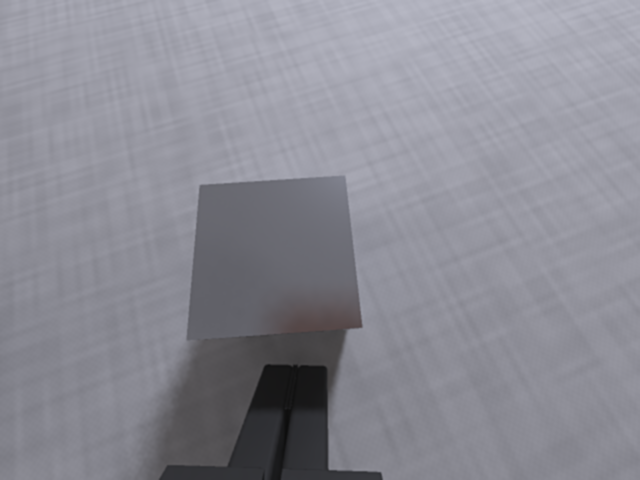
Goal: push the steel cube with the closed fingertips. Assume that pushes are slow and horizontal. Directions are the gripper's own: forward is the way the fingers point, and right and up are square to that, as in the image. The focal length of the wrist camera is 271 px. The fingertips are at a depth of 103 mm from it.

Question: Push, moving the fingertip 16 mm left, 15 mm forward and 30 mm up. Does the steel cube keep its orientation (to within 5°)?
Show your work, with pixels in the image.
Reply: The push goes from (295, 389) to (262, 298).
In the image, it goes mostly up.
The center of mass is at (284, 267). Projected to the push's height, it's at (288, 273).
The push's line passes left of the center of mass.
Pushing up, left of the center of mass, turns it clockwise.
Answer: No.
